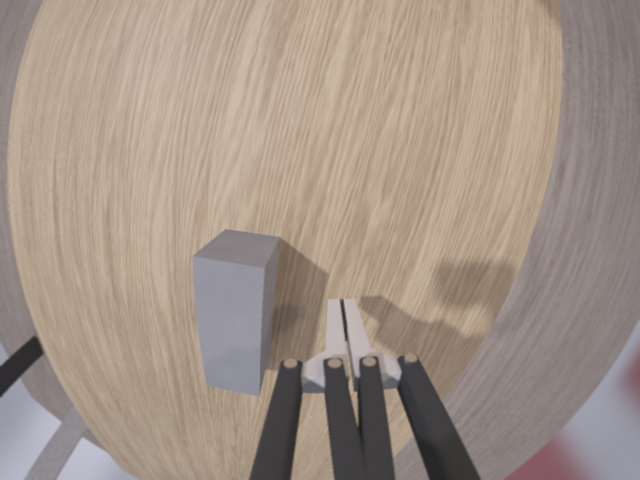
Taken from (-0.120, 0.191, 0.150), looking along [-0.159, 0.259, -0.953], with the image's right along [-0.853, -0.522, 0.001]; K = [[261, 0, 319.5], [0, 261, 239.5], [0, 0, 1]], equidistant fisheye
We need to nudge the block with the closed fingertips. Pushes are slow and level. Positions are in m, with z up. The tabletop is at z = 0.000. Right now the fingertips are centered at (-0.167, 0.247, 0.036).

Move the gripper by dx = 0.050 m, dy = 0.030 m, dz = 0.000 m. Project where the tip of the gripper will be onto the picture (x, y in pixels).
(231, 304)

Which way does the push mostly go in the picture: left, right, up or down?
left

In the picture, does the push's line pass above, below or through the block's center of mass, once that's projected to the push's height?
Above it

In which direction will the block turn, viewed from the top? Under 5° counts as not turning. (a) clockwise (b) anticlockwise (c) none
b
